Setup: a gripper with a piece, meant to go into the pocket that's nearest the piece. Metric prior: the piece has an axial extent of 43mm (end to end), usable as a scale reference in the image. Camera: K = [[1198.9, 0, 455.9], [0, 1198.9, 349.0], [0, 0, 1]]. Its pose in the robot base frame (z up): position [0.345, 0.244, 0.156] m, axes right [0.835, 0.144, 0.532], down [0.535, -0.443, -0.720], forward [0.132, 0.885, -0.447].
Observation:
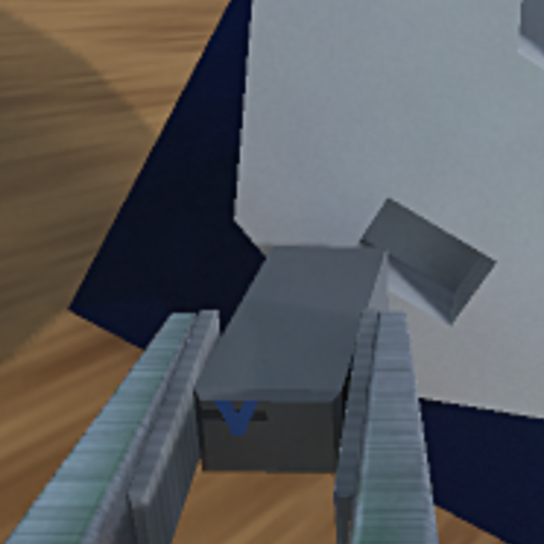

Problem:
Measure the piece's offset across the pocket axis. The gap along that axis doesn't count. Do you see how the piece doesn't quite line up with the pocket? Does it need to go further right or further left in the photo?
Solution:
It needs to go further right.
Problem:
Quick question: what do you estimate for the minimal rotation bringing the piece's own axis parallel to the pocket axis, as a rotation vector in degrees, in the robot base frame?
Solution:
[4, 1, 3]
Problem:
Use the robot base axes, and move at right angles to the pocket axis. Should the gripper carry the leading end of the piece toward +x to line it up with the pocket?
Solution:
yes
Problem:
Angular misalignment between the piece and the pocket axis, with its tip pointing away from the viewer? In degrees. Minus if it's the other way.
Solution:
+5
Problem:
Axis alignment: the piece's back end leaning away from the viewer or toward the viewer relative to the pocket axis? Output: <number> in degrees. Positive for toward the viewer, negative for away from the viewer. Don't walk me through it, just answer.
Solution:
+5
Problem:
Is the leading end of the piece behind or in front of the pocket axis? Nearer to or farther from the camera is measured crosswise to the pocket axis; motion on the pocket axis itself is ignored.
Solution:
behind
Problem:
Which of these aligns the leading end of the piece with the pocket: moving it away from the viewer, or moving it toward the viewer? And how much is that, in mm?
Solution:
toward, 3.4 mm
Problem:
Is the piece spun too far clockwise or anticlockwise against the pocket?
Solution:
anticlockwise
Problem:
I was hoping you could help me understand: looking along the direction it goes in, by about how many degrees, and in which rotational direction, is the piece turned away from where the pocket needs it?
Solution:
33° counterclockwise
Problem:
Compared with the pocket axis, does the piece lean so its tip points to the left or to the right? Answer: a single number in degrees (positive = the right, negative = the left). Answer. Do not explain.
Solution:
+2
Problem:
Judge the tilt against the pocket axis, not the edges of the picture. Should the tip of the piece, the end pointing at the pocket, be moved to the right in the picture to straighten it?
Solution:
No
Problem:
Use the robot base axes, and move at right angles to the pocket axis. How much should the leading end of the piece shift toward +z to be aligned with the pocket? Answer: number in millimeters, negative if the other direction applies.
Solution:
+6.5
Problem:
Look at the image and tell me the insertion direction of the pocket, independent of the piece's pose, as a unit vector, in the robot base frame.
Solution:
[-0.11, 0.99, 0.00]
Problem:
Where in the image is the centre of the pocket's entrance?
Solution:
[420, 263]
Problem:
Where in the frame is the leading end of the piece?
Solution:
[332, 278]
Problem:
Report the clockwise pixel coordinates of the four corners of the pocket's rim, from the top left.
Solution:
[388, 196], [497, 261], [450, 326], [343, 264]
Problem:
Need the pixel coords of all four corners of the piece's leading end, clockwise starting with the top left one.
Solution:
[282, 250], [380, 251], [382, 306], [285, 305]
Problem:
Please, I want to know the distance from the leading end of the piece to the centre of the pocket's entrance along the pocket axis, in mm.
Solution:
3.6 mm
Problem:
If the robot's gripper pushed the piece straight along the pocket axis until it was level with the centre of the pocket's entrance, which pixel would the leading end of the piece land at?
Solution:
[336, 266]
